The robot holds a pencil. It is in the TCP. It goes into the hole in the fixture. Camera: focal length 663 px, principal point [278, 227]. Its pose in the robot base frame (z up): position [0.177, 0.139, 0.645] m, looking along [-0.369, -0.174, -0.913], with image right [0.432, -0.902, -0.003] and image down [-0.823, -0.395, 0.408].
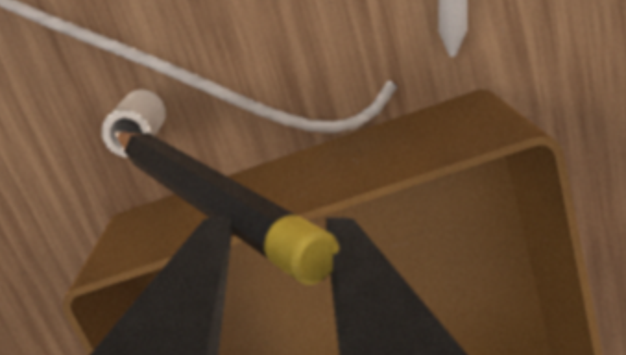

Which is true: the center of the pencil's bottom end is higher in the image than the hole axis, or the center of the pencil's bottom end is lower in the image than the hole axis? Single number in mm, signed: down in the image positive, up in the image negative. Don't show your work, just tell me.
-3.8
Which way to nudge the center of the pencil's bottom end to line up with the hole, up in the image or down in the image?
down
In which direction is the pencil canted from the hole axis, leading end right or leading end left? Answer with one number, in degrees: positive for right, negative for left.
-31
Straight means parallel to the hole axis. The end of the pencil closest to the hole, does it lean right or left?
It leans left.
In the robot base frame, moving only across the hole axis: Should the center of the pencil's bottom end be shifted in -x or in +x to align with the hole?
-x
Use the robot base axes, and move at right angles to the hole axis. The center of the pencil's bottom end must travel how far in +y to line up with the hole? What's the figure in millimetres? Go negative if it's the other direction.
-1.7
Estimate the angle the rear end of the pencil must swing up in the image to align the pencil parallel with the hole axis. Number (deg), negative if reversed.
-2
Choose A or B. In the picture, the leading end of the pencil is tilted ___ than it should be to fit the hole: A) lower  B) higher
A
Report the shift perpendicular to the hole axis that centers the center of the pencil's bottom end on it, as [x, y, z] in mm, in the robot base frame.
[-3.5, -1.7, 0.0]
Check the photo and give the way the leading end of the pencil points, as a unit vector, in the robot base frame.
[-0.26, 0.45, -0.85]
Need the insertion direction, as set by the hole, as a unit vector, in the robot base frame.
[0.00, 0.00, -1.00]
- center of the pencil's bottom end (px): [116, 133]
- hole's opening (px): [126, 134]
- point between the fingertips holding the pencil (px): [278, 224]
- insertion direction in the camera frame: [0.00, -0.41, 0.91]
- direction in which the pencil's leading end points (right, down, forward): [-0.52, -0.31, 0.80]
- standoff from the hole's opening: 12.7 mm
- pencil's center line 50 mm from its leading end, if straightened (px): [71, 190]
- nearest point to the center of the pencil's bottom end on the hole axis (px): [117, 145]
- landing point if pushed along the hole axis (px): [125, 123]
